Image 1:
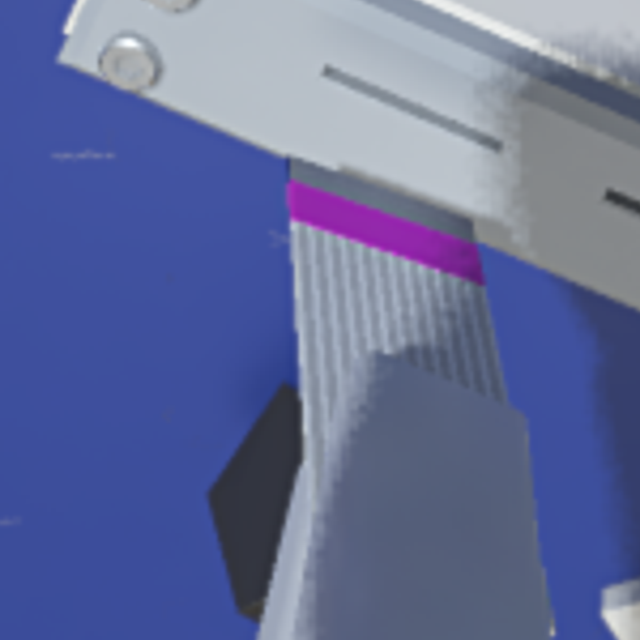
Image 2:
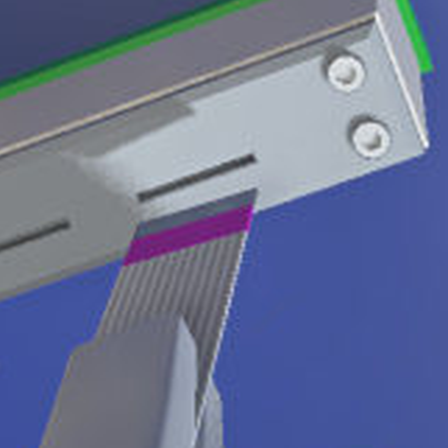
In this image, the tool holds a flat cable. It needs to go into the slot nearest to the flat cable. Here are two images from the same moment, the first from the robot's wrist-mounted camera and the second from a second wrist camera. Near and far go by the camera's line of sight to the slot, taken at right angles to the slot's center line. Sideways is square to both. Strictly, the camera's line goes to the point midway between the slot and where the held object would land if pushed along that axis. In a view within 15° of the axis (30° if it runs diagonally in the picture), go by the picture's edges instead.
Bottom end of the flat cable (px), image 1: [380, 189]
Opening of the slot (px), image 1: [413, 111]
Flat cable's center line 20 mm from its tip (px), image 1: [399, 329]
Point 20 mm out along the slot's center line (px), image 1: [385, 261]
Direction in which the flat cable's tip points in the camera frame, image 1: [-0.11, -0.37, 0.92]
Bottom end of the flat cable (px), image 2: [197, 207]
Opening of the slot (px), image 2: [195, 178]
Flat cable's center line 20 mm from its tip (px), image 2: [168, 298]
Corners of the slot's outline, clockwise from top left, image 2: [135, 194], [252, 153], [256, 161], [139, 203]
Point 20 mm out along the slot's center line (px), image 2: [173, 223]
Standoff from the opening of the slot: 12.9 mm
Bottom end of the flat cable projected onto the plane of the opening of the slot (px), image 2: [209, 179]
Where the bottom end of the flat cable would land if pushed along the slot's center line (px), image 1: [398, 97]
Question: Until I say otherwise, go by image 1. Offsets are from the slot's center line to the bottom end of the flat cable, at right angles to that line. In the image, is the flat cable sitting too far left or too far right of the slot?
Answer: Left
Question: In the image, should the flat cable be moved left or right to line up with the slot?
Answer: Right
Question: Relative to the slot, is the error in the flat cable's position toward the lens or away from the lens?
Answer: Toward the lens
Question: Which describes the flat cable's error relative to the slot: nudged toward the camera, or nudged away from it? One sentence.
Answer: It's nudged toward the camera.
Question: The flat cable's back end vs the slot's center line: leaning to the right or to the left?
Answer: Right
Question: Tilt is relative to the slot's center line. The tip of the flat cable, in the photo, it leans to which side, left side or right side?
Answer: left
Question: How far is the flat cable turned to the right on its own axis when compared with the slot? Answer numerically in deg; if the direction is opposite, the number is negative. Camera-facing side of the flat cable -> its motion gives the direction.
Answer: 0
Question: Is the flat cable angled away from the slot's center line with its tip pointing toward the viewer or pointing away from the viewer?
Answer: Away
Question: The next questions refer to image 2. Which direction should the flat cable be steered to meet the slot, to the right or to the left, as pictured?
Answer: It should be steered to the left.
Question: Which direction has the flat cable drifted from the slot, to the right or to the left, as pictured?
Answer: It has drifted to the right.
